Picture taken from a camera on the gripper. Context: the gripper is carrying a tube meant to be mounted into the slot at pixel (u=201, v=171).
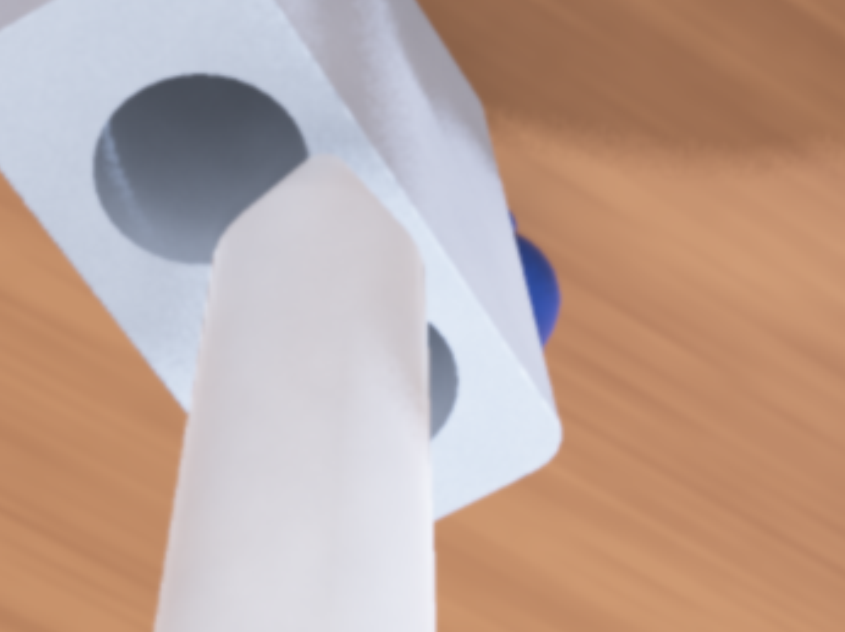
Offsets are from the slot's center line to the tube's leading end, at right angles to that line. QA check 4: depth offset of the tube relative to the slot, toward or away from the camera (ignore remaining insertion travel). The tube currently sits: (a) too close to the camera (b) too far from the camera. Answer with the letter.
a

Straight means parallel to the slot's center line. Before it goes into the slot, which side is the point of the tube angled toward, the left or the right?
It's angled toward the right.

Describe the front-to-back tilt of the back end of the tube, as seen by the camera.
Leaning away from the camera

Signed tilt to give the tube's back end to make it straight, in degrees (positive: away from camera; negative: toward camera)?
-4°

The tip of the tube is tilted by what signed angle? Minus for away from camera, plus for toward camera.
+4°

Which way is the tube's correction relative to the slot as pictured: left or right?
Left

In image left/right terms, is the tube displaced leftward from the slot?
No
